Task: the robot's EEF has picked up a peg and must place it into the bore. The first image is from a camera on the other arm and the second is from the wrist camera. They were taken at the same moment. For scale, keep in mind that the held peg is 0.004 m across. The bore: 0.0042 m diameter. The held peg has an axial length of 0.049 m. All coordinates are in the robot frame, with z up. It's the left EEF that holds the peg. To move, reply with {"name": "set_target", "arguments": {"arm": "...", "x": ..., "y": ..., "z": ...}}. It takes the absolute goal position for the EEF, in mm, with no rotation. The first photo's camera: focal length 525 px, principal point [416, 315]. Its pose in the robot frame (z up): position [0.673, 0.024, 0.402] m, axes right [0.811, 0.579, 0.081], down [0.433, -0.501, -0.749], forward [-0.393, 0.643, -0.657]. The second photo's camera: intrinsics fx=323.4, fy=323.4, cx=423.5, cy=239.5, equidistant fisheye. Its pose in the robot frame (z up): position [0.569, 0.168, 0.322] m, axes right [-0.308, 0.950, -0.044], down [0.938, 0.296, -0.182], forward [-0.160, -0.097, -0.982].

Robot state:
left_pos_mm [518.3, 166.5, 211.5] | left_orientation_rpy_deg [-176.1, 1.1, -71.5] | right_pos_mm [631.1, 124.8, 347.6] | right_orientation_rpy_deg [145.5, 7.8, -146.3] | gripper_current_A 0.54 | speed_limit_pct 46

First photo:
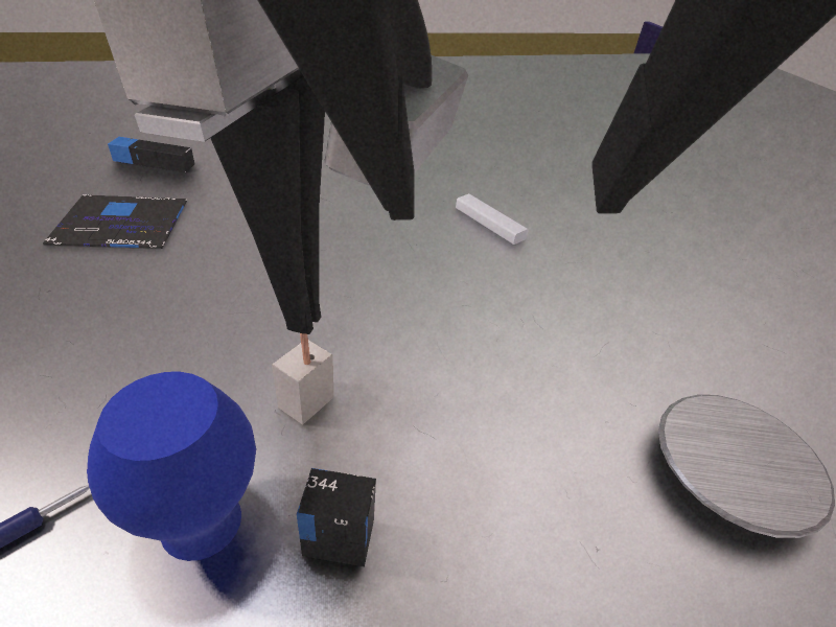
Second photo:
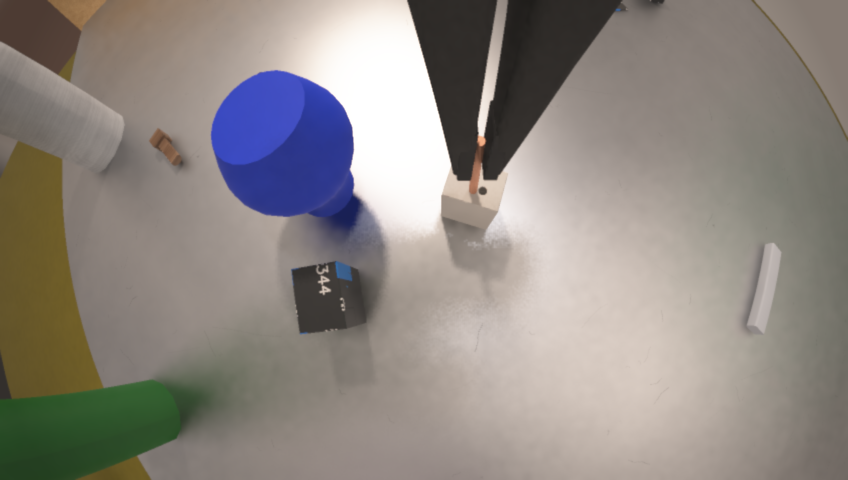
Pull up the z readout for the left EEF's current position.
211.5 mm
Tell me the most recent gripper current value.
0.54 A
